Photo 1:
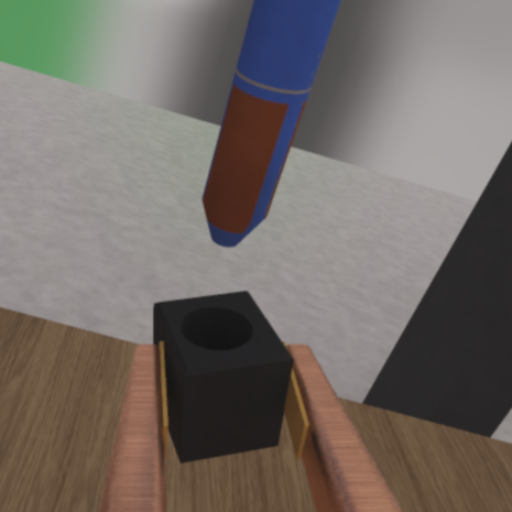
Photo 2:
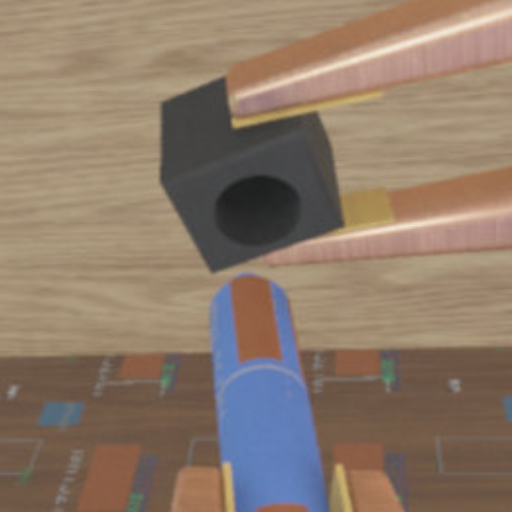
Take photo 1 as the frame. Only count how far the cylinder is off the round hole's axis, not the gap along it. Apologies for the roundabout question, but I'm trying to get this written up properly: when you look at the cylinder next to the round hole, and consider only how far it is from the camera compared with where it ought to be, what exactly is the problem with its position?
It's too far from the camera

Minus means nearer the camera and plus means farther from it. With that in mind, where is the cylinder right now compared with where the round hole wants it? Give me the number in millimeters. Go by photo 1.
+3.4 mm

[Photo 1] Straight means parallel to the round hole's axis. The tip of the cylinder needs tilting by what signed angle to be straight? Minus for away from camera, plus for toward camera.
+2°

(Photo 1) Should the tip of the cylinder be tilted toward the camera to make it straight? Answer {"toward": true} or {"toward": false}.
{"toward": true}

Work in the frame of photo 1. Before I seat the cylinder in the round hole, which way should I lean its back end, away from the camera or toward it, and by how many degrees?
Away from the camera, by 2 degrees.

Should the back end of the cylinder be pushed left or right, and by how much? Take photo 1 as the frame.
Left, 10°

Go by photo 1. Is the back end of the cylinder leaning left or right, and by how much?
Right, 10°
